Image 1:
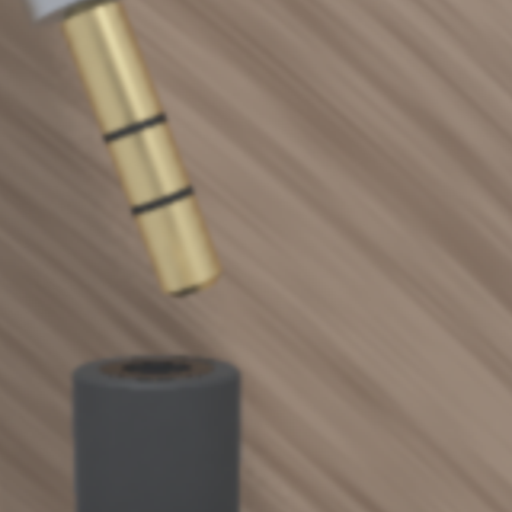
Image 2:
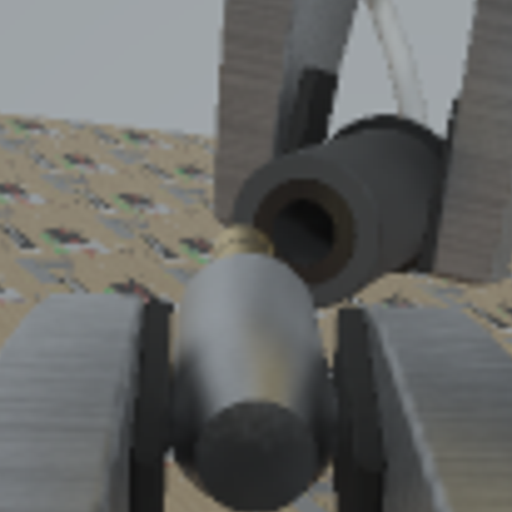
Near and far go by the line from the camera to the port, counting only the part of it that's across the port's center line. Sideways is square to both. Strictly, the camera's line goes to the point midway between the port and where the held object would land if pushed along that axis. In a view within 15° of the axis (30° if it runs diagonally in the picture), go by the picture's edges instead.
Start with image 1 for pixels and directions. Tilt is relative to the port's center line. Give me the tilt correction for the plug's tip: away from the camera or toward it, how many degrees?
Toward the camera, 3°
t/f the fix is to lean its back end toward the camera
false
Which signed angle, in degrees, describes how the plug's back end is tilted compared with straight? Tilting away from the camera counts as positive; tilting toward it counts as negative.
-3°
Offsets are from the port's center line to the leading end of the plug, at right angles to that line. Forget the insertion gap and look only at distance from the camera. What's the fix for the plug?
Move it toward the camera.
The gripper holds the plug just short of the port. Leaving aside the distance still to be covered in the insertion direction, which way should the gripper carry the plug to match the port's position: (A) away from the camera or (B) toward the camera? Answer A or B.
B
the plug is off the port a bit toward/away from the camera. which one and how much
away, 2.3 mm
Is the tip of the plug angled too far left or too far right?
Too far right
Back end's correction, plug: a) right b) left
a
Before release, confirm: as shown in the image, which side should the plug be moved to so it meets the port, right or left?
Left
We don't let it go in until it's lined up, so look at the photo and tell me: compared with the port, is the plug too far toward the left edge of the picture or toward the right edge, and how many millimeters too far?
Toward the right edge, 3.8 mm
